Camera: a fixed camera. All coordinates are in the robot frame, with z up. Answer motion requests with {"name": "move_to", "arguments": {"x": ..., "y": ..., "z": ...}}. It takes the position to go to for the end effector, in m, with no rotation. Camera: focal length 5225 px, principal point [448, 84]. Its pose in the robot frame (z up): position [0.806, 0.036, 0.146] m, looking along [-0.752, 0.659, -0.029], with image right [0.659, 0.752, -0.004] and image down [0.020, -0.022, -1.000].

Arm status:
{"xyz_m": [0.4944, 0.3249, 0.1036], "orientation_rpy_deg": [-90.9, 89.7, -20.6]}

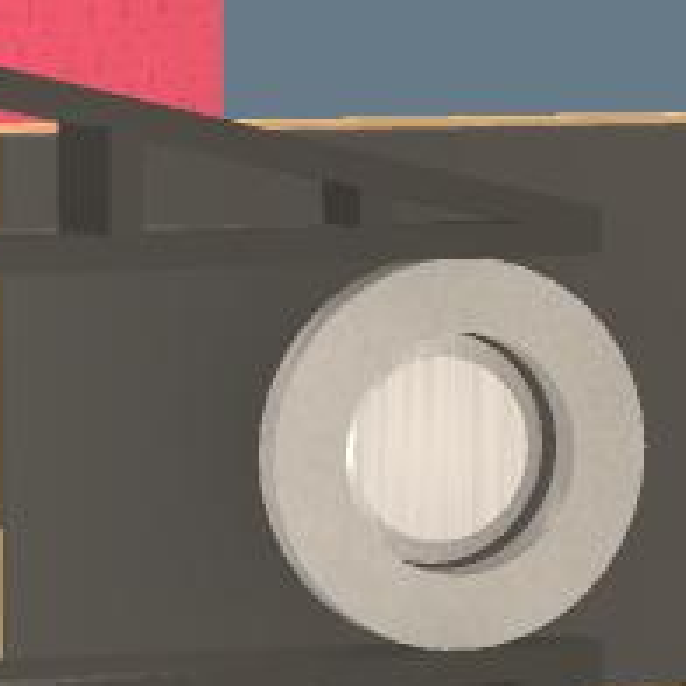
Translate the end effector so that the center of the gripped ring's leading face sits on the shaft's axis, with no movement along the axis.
{"name": "move_to", "arguments": {"x": 0.4943, "y": 0.3248, "z": 0.1036}}

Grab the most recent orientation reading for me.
[-90.9, 89.7, -20.6]
